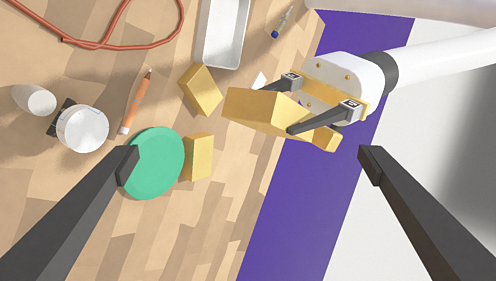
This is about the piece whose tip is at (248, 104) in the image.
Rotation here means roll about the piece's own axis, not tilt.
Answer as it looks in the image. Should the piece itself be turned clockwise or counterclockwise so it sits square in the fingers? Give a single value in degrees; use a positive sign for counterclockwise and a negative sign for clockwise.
-19
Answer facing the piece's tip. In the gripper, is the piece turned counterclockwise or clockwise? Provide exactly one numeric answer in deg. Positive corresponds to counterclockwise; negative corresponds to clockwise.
19
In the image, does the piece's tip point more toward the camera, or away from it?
Toward
